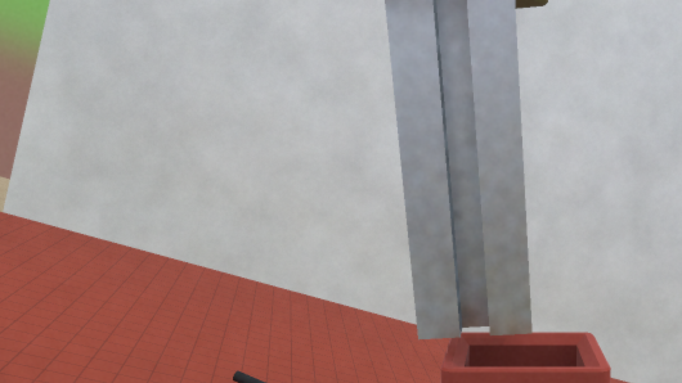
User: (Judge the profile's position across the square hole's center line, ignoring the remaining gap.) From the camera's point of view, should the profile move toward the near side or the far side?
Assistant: Toward the near side.
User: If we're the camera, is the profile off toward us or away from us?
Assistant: away from us
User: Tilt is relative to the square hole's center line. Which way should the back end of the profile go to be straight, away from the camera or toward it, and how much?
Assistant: Away from the camera, 5.1 degrees.
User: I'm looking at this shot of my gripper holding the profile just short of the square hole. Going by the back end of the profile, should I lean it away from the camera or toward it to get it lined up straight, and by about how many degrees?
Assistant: Away from the camera, 5.1°
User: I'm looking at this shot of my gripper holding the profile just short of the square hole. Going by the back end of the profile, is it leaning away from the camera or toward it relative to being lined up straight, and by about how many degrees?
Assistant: Toward the camera, 5.1°
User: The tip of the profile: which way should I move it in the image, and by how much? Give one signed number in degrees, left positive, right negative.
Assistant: 3.4°
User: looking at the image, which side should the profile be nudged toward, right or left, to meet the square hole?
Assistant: right
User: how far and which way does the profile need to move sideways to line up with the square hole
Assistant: 8.7 mm right
